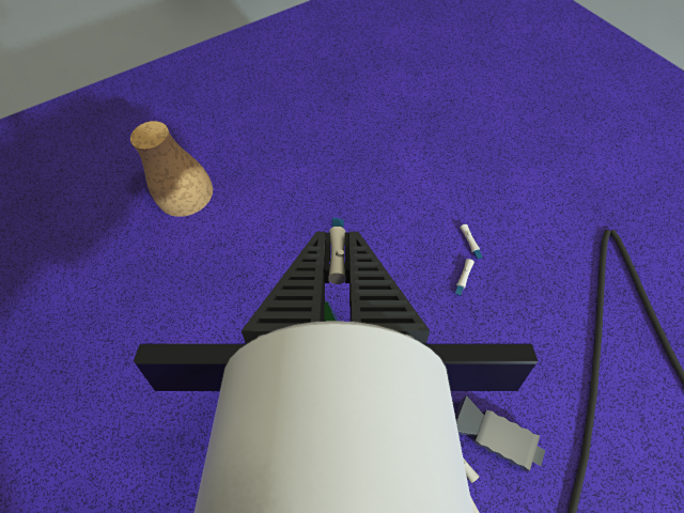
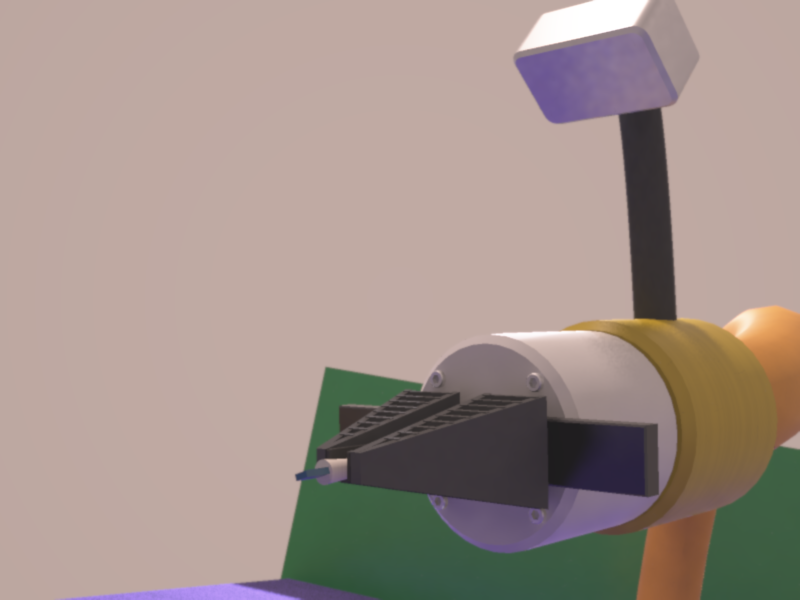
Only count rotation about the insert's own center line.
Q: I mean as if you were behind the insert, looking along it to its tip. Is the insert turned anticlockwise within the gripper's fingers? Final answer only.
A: No
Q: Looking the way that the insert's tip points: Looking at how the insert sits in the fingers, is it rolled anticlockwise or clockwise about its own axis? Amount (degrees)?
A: Clockwise, 18.2 degrees
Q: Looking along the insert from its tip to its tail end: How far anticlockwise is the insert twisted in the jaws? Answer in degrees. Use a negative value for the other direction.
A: 18.2
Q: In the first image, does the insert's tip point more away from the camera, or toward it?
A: Away
